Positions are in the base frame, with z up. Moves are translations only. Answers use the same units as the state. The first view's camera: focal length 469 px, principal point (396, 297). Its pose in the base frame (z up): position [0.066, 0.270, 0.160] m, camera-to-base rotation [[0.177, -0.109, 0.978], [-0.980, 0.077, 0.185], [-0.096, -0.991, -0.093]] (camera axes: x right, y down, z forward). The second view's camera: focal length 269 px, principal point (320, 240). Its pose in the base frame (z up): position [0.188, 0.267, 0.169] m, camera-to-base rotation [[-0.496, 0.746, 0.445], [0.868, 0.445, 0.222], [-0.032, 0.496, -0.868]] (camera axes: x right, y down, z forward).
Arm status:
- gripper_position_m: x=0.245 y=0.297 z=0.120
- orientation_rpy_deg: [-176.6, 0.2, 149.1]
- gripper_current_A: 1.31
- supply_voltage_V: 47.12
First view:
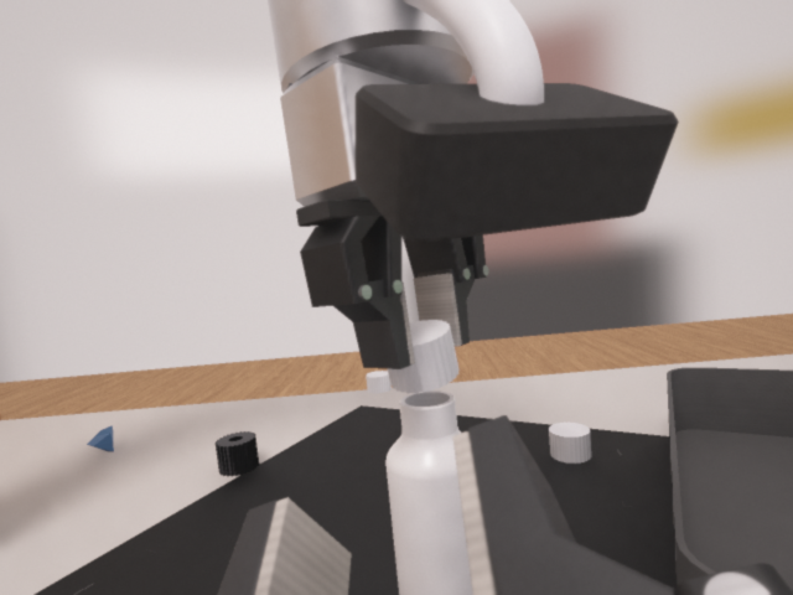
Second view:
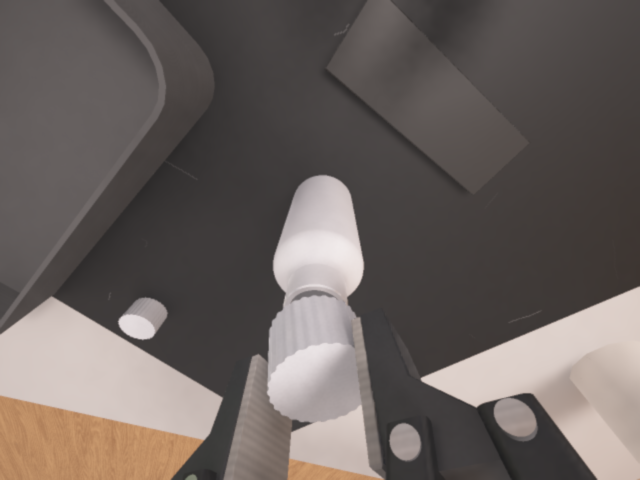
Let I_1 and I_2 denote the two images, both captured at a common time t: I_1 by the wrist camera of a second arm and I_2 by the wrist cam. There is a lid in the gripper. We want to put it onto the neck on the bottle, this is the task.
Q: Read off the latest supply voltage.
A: 47.12 V
